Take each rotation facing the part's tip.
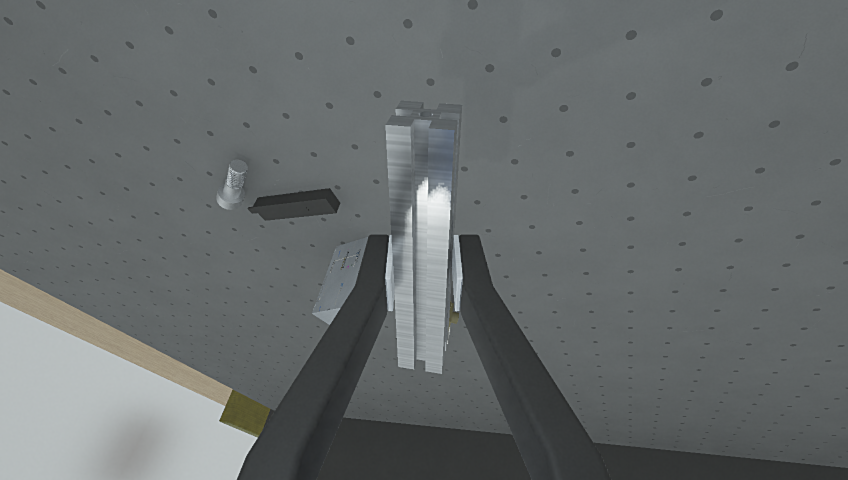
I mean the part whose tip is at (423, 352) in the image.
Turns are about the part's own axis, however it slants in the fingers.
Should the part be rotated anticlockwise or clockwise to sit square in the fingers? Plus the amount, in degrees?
Clockwise, 10 degrees
